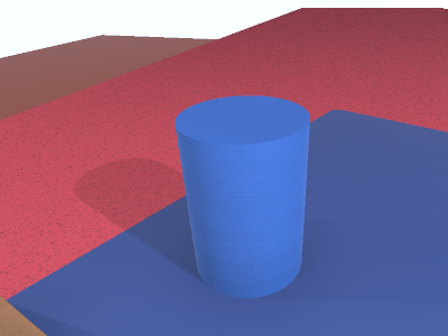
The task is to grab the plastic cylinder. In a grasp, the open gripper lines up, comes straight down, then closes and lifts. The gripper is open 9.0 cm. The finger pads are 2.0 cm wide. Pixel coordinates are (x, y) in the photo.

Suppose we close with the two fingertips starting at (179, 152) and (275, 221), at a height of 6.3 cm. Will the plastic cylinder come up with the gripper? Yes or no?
Yes
